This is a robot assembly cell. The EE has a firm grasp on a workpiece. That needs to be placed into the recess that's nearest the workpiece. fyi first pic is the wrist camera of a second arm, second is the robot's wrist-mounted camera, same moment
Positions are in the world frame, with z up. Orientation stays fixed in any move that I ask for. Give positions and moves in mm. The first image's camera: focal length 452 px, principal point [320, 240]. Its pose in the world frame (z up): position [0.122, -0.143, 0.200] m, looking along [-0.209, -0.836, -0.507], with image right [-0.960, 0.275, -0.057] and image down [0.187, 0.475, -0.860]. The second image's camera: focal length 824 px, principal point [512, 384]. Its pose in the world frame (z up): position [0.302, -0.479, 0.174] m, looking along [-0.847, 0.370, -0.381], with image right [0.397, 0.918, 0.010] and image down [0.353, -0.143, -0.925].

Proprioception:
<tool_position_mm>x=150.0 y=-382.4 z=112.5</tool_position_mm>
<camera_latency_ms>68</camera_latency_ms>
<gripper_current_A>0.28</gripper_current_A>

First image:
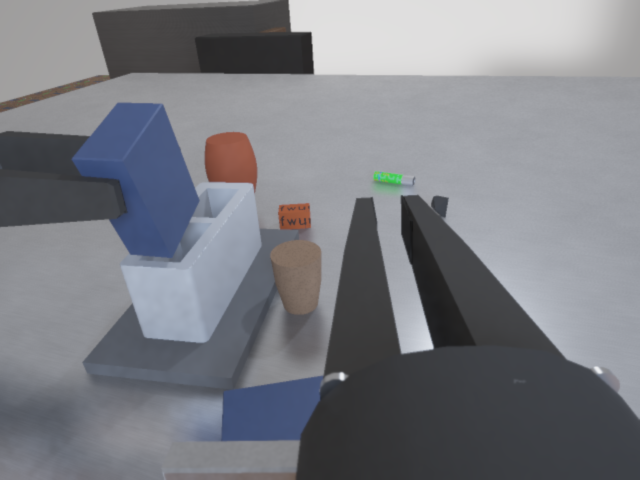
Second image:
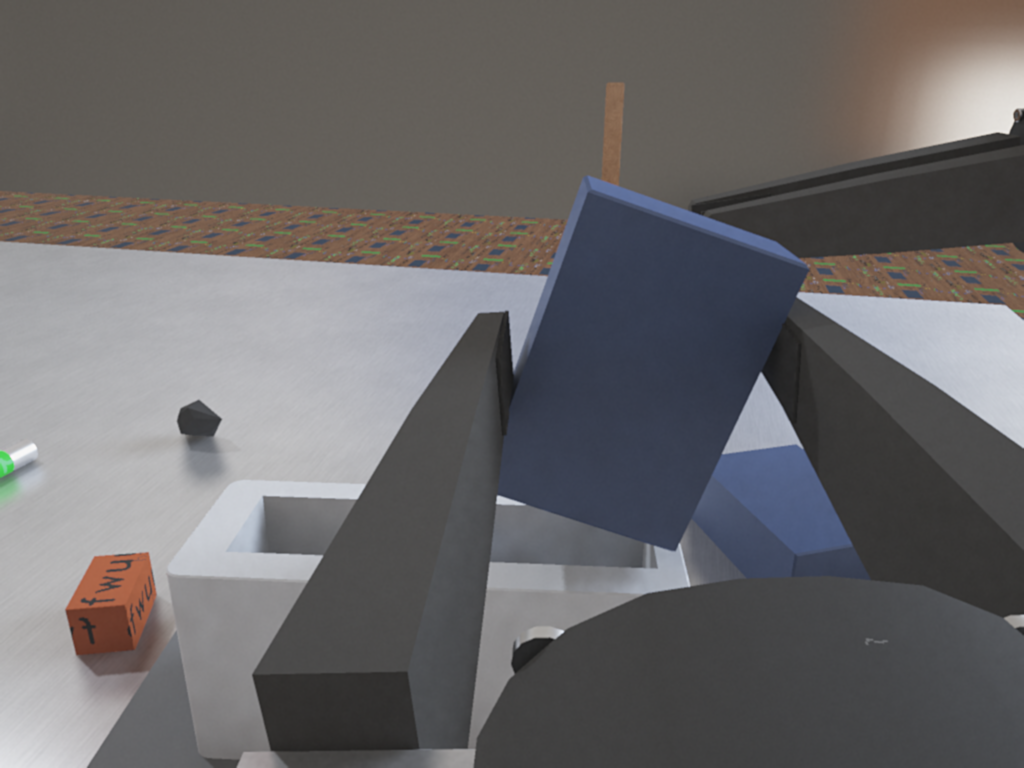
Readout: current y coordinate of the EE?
-382.4
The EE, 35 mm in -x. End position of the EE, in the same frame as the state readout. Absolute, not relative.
x=115.0 y=-382.4 z=112.5
